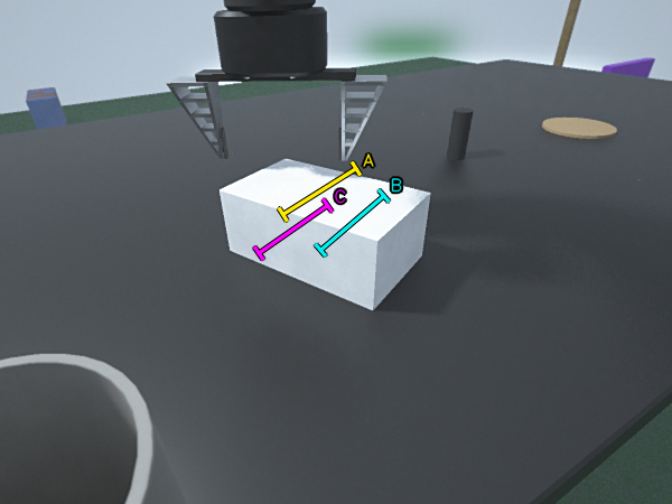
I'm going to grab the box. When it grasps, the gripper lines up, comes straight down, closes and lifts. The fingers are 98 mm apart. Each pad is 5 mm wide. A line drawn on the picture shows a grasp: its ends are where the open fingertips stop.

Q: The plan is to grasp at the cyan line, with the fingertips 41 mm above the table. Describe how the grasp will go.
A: It's held firmly, and lifts cleanly.
